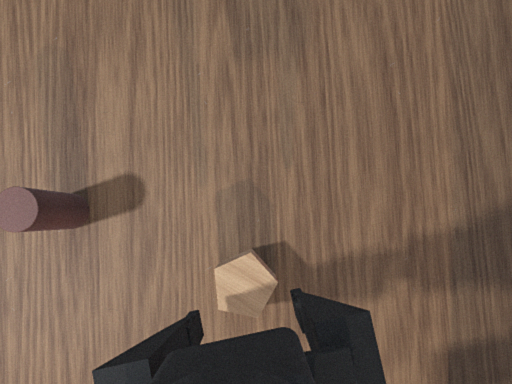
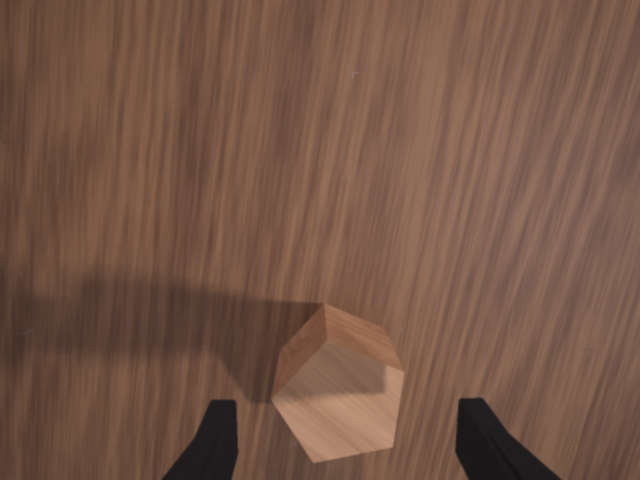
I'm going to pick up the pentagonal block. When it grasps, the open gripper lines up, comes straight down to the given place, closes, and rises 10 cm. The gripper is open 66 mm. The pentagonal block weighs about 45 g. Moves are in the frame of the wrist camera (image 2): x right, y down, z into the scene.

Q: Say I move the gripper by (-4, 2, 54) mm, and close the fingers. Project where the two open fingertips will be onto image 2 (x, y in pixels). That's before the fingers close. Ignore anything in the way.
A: (253, 373) and (404, 372)

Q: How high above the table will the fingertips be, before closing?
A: 21 mm

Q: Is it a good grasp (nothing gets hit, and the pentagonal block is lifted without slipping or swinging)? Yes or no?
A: Yes

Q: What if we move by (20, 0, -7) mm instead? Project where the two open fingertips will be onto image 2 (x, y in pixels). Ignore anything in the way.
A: (303, 438) and (533, 436)

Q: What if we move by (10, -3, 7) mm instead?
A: (273, 408) and (479, 406)

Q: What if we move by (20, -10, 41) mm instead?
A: (309, 355) and (471, 355)
